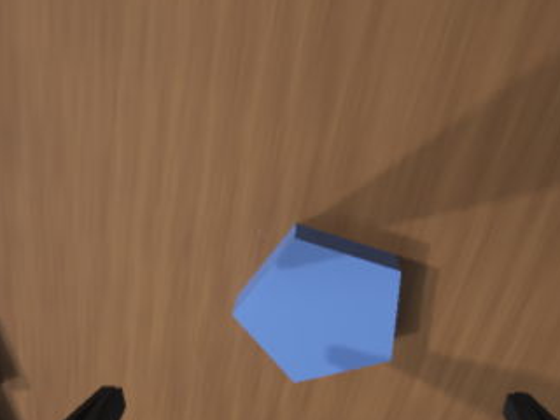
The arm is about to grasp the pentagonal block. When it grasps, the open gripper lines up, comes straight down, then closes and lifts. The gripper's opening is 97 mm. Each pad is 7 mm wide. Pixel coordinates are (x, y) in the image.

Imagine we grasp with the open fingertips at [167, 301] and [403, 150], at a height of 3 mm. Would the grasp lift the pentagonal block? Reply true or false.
false
